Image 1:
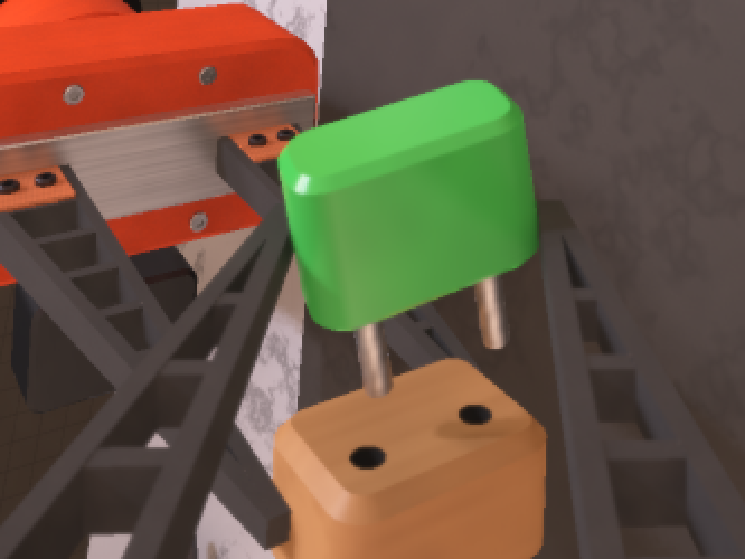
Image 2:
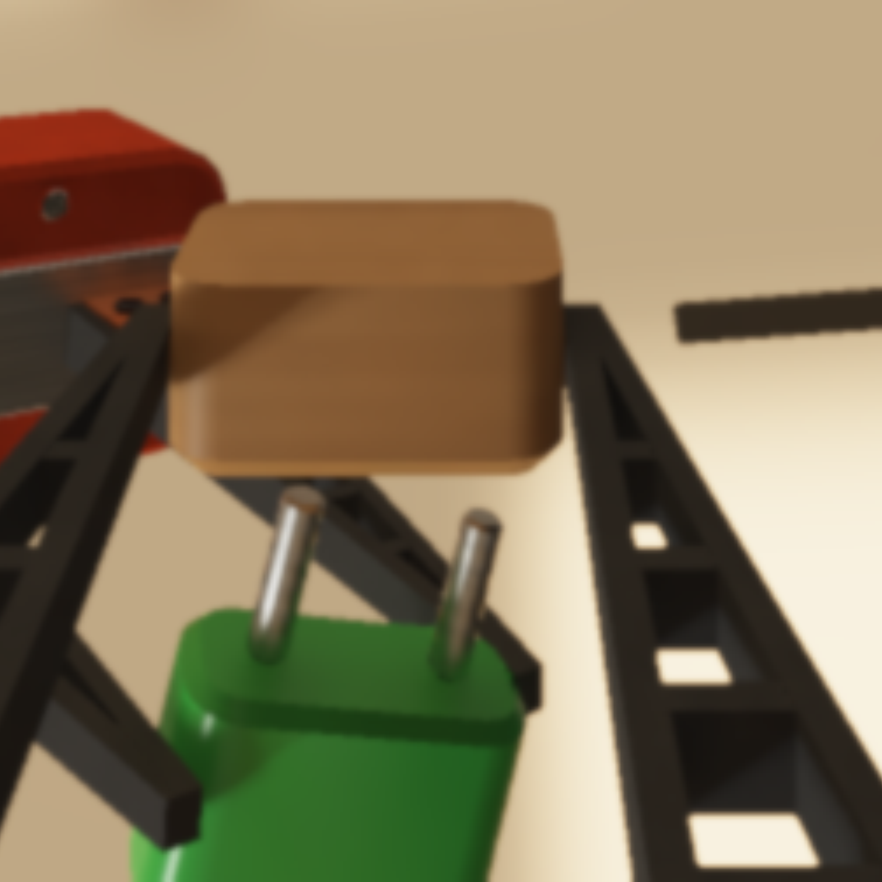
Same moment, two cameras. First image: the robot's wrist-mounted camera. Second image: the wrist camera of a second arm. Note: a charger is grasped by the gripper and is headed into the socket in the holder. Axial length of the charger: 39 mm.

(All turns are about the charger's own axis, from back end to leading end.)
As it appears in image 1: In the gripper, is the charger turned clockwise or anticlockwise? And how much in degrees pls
Anticlockwise, 21 deg
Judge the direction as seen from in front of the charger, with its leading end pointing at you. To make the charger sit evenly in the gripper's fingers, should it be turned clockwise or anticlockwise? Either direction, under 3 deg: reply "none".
Anticlockwise
